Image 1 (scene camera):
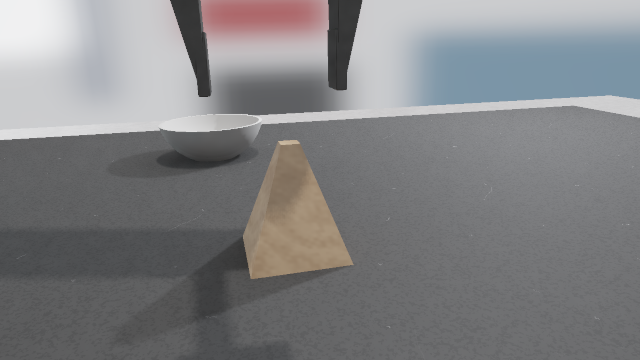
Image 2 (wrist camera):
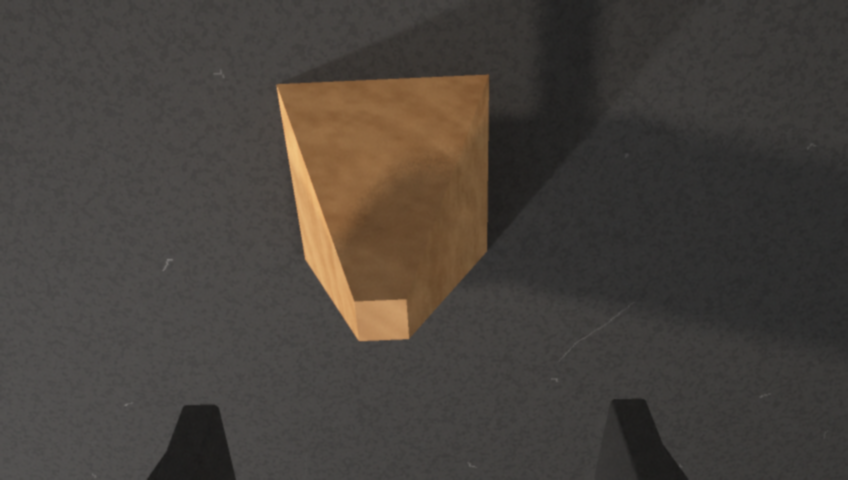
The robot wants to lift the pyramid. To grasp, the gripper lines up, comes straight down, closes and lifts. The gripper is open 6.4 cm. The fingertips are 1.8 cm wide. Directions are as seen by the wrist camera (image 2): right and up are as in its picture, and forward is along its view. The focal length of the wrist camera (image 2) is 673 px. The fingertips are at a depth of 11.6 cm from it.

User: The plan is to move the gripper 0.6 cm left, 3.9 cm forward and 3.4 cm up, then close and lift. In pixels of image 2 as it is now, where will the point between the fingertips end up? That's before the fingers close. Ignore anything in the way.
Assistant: (389, 241)

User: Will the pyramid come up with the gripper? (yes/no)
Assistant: yes

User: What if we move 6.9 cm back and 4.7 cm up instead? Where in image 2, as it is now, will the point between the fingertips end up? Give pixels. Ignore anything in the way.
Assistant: (403, 58)

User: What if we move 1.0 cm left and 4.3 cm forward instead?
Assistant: (374, 387)

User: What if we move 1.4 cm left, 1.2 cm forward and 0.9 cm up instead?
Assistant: (341, 373)

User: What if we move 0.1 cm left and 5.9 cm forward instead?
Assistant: (414, 373)

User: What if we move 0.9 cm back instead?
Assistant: (415, 460)

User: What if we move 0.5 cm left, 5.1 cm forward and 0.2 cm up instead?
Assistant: (398, 371)
